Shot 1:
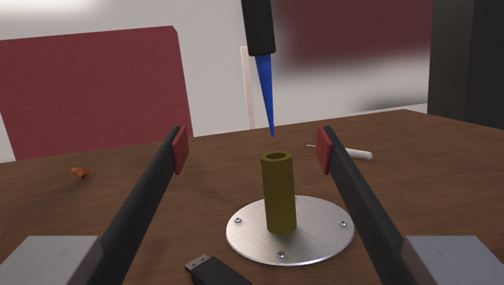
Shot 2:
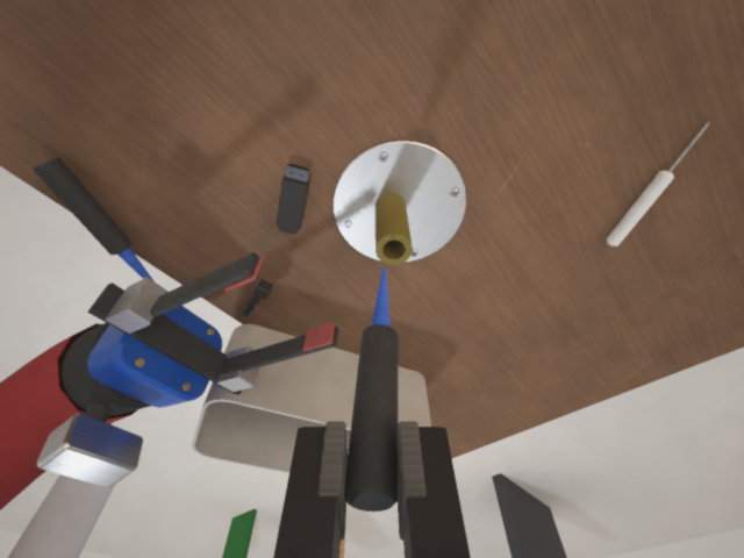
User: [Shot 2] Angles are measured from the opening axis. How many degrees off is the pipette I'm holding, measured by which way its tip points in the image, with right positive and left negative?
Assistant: 3°

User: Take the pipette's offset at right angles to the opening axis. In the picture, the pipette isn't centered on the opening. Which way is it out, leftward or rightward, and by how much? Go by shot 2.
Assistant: Leftward, 6.1 mm

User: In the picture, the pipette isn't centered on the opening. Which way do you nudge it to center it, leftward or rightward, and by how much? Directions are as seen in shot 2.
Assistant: Rightward, 6.1 mm

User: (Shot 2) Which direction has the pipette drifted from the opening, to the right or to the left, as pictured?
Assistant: It has drifted to the left.

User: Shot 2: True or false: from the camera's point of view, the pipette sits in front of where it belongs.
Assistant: False
